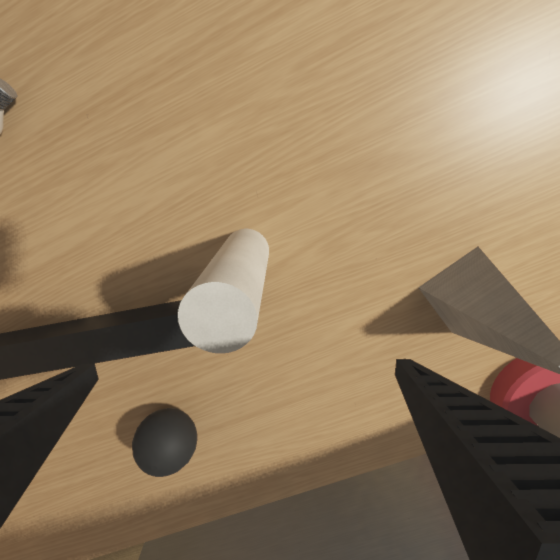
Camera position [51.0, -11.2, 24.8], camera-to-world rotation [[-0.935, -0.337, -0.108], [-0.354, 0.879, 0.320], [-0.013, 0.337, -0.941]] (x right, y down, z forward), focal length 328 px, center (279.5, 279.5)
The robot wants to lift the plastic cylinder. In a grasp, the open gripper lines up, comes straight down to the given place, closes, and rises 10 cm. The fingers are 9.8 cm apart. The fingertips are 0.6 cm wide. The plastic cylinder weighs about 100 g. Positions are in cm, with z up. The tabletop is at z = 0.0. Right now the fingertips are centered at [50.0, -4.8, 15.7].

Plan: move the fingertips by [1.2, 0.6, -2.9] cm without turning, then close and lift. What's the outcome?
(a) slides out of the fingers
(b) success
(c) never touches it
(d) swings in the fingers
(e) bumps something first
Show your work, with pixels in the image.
Open fingertips: [101, 332] and [338, 327]
Their height above the table: 12.8 cm
Way in: clear.
Between the pads: nothing. They close 0.9 cm short of it.
Answer: c

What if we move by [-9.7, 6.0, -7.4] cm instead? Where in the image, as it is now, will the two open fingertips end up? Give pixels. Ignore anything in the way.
[295, 423] and [451, 421]

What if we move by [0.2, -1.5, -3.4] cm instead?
[144, 291] and [382, 286]

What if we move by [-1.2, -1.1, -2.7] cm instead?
[168, 318] and [415, 313]

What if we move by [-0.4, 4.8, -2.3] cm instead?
[114, 429] and [335, 426]
